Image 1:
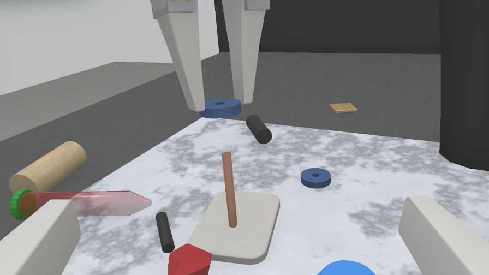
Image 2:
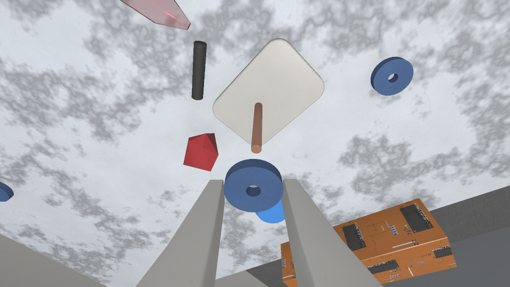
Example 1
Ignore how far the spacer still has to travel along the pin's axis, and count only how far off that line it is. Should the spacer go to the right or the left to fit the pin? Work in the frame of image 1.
It should go to the right.
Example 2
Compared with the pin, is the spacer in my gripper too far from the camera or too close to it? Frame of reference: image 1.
It's too far from the camera.
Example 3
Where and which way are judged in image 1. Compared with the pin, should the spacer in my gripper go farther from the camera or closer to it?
It should go closer to the camera.
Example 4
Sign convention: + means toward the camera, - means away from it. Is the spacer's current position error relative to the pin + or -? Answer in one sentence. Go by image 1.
The error is -.
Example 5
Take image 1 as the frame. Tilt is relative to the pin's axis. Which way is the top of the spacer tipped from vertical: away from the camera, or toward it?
away
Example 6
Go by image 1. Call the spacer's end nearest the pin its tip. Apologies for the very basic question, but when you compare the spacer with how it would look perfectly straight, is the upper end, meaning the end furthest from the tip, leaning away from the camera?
Yes
